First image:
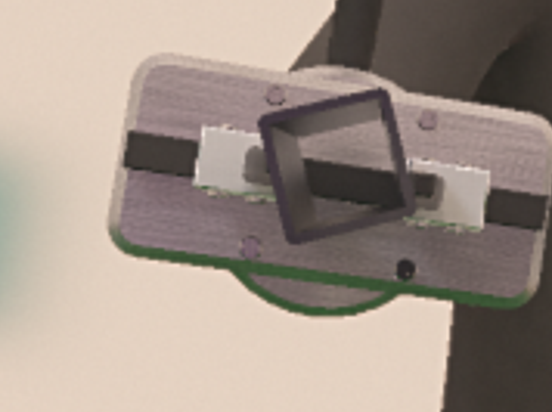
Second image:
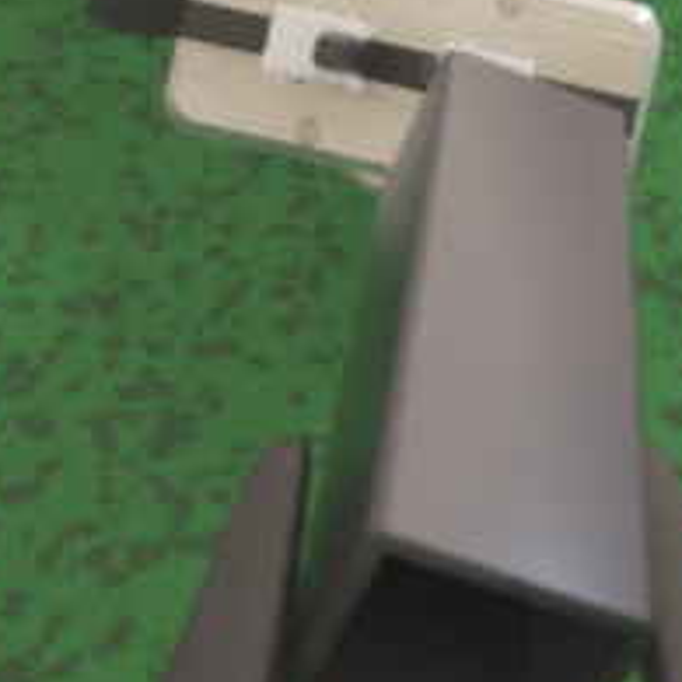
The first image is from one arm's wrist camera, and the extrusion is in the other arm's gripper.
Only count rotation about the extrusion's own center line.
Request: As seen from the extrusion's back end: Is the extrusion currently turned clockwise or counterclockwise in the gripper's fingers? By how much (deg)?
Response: Clockwise, 22 degrees

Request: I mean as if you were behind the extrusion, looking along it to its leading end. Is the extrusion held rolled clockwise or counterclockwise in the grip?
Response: Clockwise

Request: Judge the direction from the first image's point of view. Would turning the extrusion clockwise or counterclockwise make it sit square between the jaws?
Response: Clockwise

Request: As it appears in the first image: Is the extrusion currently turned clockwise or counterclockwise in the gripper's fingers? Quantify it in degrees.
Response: Counterclockwise, 22 degrees

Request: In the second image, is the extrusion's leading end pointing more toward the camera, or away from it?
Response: Away
